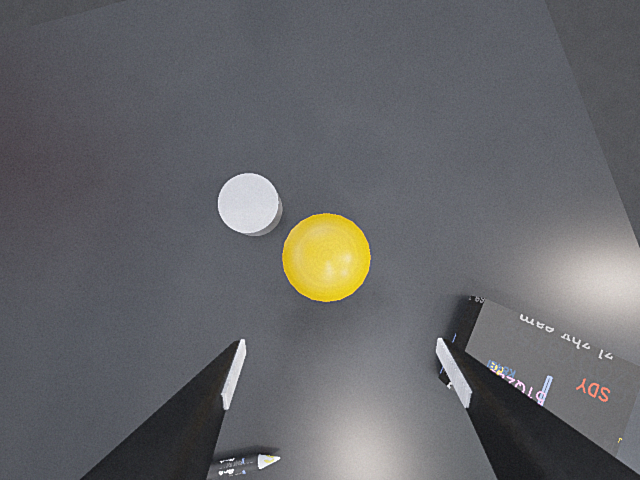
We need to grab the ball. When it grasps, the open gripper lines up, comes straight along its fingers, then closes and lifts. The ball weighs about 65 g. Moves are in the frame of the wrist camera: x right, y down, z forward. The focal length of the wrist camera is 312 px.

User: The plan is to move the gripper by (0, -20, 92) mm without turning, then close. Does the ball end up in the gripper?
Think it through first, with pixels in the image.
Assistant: Open fingertips: (278, 269) and (384, 269)
Their height above the table: 34 mm
Way in: clear.
The fingers overlap it by 22 mm from their tips.
Width at the pads: 55 mm
Once gripped, the pads press on it about 15° from head-on.
Weight: about 65 g
Center of mass: (326, 257)
The pads can hold that.
Answer: Yes
